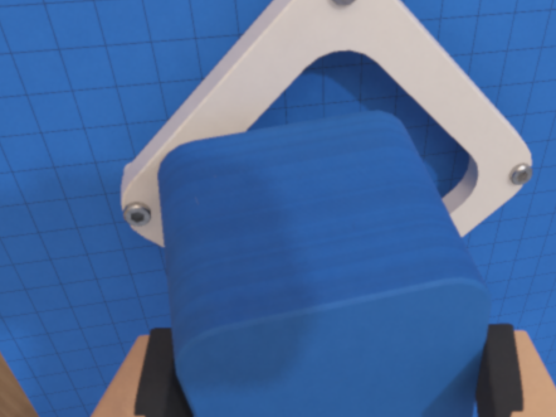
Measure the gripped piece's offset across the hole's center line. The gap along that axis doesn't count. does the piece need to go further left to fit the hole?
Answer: no
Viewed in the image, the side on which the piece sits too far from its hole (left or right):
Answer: Left
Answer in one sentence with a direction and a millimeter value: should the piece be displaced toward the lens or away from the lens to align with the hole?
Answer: It should be displaced 0.9 mm toward the lens.
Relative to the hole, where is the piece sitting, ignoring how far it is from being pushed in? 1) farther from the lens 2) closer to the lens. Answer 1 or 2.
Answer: 1
